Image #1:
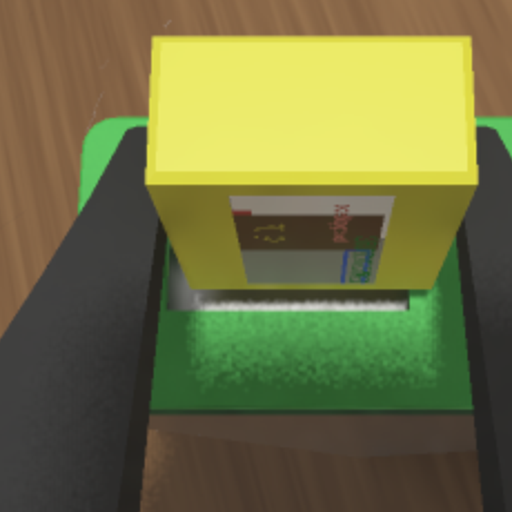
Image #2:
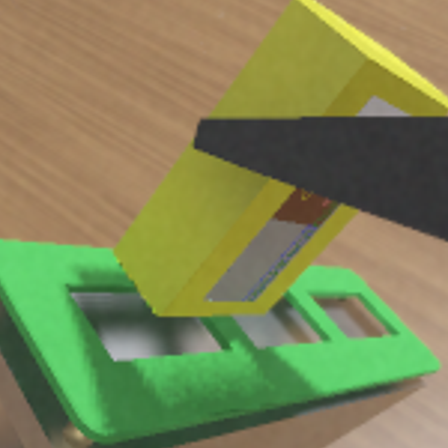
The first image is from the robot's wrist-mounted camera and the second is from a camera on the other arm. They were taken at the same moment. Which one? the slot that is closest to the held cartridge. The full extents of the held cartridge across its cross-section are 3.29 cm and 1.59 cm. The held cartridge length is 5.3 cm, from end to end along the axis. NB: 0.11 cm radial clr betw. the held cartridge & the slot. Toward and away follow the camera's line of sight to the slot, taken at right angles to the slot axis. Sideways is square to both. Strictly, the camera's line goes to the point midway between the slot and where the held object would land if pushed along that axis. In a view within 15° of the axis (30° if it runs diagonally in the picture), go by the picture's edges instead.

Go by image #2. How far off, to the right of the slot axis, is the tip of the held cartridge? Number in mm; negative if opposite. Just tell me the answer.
1.7

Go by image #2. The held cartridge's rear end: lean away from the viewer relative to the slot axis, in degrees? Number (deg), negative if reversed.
0

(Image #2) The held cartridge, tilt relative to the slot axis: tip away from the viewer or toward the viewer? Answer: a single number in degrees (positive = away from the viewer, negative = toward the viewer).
0

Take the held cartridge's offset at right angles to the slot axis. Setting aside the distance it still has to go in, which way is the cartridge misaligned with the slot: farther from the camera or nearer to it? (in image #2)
Farther

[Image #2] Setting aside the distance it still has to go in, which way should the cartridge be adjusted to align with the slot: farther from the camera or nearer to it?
Nearer

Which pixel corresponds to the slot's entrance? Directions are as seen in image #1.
(288,249)

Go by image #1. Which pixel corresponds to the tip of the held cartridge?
(311,234)

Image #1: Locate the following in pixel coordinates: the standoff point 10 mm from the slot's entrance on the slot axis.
(286,231)

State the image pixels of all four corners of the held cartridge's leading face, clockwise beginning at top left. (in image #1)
(202,187), (419,187), (422,283), (199,283)

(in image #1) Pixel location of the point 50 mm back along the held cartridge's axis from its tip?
(311,114)

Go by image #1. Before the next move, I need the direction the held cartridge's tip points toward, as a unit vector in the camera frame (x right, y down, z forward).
[0.00, 0.35, 0.94]

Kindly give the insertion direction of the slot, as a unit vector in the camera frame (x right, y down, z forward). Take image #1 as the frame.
[0.00, 0.35, 0.94]

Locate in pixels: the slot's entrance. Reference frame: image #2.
(154,319)

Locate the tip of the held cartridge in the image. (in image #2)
(190,288)

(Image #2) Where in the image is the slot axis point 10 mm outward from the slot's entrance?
(183,282)

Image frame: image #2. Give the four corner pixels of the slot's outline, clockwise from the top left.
(64,284), (185,287), (233,350), (114,360)

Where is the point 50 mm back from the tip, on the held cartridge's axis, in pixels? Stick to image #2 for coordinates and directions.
(371,66)

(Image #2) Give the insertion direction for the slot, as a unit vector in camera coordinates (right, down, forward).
[-0.53, 0.71, 0.46]

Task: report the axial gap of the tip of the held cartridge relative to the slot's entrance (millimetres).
8.5 mm

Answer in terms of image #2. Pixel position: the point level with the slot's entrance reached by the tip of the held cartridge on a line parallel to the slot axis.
(166,319)

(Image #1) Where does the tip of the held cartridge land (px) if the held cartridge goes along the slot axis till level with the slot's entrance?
(311,249)
